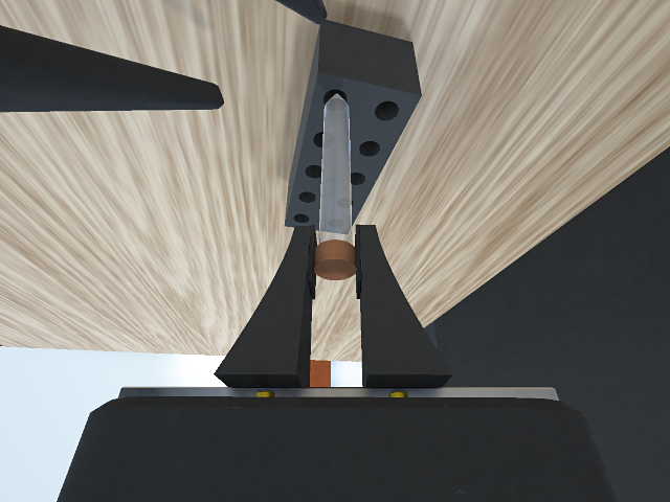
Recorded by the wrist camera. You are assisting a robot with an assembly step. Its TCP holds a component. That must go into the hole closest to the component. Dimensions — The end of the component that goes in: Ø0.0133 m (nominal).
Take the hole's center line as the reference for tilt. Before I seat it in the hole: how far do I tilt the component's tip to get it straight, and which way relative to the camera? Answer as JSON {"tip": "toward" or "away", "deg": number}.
{"tip": "toward", "deg": 5}
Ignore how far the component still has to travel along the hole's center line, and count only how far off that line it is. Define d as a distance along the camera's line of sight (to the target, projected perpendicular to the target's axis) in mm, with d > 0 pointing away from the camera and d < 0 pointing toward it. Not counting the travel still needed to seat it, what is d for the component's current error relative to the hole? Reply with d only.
-6
